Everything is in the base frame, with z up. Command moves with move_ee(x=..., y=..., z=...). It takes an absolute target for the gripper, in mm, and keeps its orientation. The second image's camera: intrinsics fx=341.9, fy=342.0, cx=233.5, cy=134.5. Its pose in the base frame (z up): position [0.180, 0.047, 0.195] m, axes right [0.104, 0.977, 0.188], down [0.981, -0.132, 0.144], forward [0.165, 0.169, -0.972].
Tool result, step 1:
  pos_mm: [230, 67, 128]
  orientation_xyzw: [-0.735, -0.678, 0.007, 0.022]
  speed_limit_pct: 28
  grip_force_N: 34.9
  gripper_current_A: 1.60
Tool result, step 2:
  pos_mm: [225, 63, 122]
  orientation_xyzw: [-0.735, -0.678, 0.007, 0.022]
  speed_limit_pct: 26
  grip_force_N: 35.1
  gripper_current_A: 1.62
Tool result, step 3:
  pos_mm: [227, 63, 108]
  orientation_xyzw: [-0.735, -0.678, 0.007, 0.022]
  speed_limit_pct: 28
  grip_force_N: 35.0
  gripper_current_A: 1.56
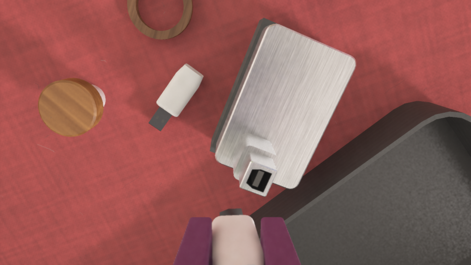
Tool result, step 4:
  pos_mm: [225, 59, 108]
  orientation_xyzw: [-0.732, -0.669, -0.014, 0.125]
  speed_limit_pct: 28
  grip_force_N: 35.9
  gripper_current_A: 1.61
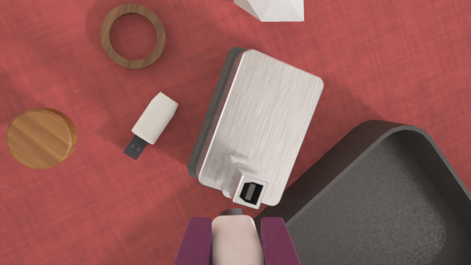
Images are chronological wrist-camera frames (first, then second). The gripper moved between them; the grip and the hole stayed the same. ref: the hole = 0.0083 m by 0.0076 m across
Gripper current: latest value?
1.61 A
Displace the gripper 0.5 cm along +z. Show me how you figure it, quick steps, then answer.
Now at [225, 59, 108]
Move by [0, 0, 5]
x: 225 + 0 = 225
y: 59 + 0 = 59
z: 108 + 5 = 113
Final answer: move_ee(x=225, y=59, z=113)
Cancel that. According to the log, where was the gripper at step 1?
[230, 67, 128]
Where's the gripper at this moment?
[225, 59, 108]
